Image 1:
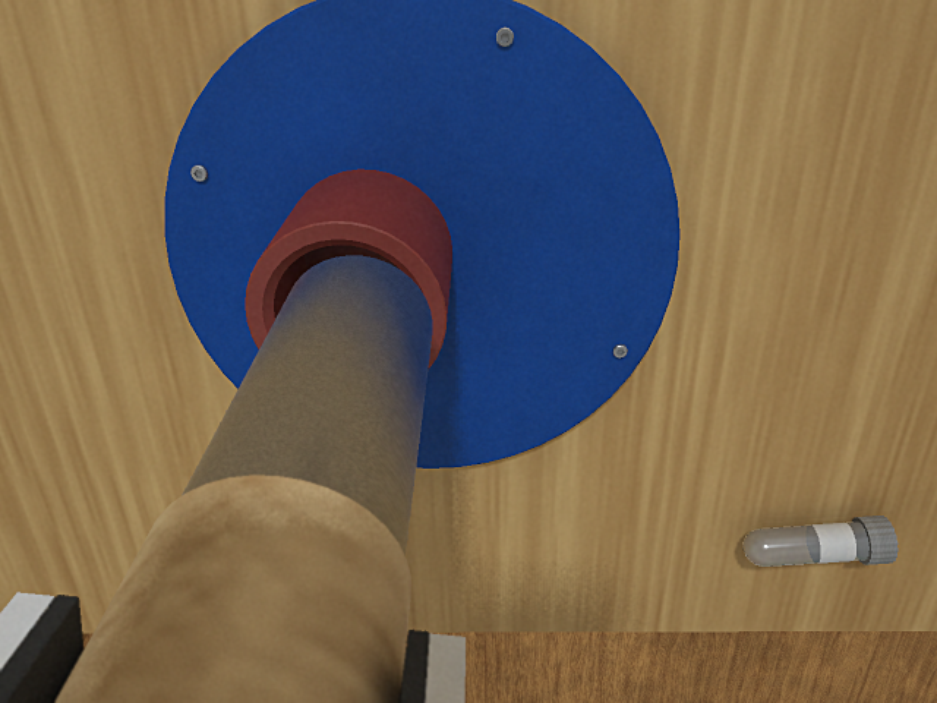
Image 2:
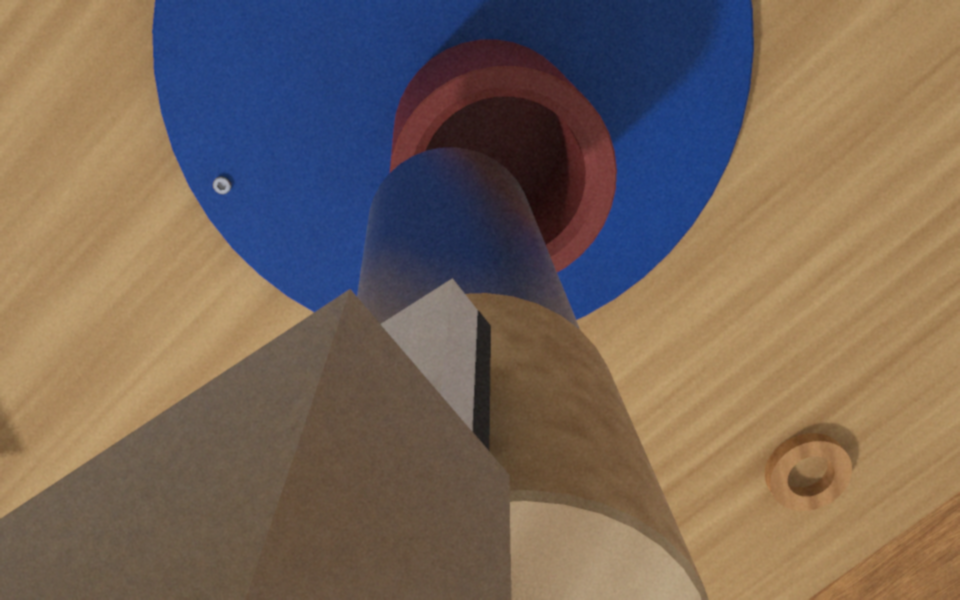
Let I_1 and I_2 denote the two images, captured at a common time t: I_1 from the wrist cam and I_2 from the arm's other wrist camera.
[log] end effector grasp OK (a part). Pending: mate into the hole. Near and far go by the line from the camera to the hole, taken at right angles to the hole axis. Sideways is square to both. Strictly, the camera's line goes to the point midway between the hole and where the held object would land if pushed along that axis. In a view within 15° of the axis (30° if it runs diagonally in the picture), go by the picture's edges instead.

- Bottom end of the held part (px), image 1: (358, 324)
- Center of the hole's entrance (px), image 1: (345, 318)
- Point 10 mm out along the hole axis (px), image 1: (338, 339)
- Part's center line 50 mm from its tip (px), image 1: (305, 496)
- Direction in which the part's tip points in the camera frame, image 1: [0.01, -0.49, 0.87]
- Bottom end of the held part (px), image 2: (450, 227)
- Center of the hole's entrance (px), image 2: (504, 183)
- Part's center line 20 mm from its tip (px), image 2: (455, 270)
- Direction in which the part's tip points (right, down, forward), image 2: [-0.07, -0.40, 0.91]
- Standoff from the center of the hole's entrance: 21.7 mm
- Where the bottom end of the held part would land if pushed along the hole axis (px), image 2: (445, 191)
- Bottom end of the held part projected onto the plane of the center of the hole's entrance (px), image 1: (373, 278)
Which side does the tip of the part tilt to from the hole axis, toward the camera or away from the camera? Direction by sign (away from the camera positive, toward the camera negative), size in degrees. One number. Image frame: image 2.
0
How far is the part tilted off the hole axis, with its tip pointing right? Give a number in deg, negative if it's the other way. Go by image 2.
0
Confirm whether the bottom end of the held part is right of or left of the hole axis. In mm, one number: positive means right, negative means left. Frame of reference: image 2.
-11.5
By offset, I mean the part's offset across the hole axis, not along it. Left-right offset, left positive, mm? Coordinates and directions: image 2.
11.5 mm
